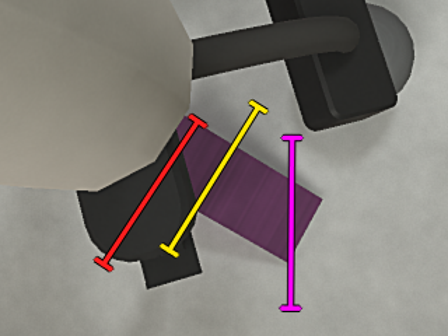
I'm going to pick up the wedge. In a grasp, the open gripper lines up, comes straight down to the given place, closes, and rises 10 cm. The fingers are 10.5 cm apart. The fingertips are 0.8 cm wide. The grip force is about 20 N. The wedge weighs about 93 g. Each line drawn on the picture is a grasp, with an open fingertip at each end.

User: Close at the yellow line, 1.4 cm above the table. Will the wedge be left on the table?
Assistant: No.
